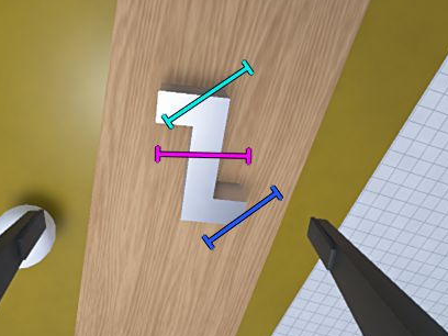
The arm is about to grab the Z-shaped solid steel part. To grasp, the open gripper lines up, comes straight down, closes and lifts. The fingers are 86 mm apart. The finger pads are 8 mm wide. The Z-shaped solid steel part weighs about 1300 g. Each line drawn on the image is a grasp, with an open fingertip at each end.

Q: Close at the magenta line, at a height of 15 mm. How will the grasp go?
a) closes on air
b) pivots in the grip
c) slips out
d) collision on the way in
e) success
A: e
